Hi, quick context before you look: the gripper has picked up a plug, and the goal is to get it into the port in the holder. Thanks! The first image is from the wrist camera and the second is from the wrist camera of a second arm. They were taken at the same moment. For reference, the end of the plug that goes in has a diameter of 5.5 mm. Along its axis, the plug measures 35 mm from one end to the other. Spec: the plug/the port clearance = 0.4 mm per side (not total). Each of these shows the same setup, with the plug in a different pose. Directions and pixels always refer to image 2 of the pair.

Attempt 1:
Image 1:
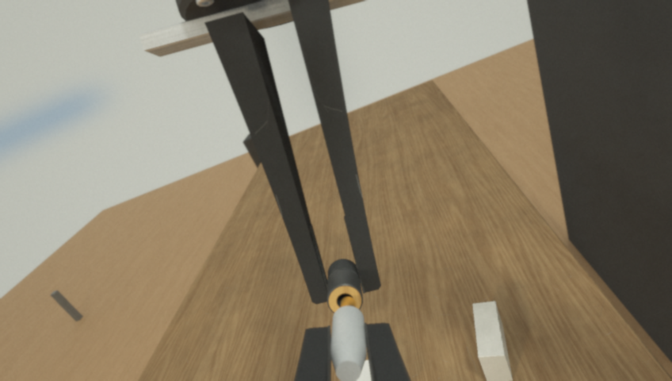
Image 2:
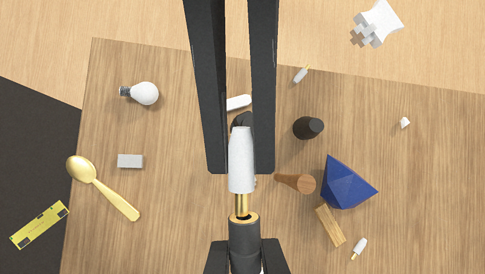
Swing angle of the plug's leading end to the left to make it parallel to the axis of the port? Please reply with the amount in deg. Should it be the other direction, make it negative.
-2
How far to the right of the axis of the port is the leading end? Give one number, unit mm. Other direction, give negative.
-1.0
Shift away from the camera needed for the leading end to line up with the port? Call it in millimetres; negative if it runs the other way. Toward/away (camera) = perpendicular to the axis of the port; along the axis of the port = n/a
-0.8

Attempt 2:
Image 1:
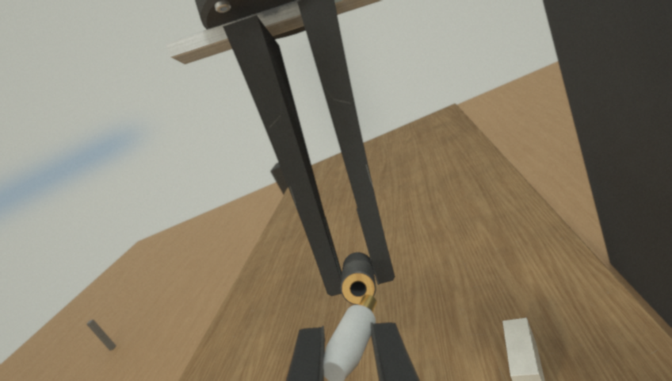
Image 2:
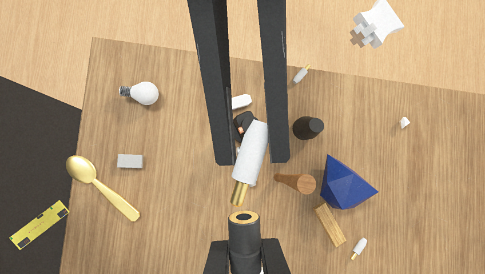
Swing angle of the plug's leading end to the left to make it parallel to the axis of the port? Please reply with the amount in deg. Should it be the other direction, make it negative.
-20
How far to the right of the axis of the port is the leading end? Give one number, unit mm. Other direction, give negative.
-3.2
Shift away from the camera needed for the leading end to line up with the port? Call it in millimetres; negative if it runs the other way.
-3.7
